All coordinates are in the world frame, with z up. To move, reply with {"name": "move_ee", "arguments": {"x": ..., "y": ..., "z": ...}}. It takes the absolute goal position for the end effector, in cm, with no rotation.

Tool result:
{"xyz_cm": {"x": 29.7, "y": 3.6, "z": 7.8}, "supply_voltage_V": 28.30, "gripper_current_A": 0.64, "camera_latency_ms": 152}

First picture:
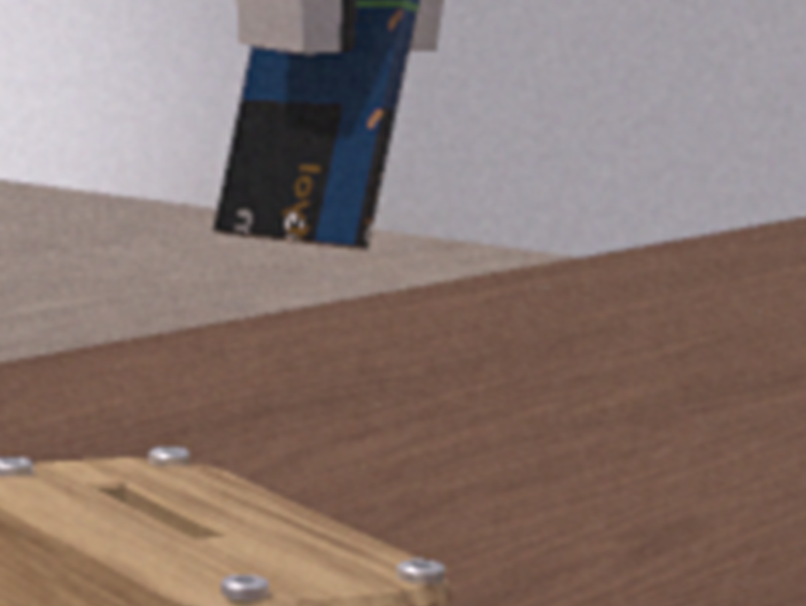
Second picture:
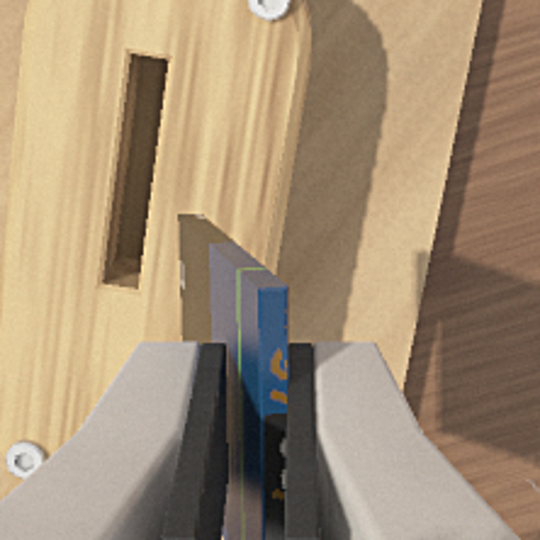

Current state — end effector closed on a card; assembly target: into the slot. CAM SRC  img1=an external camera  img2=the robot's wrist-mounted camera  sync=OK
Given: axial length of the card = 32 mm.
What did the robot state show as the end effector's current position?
{"x": 29.7, "y": 3.6, "z": 7.8}
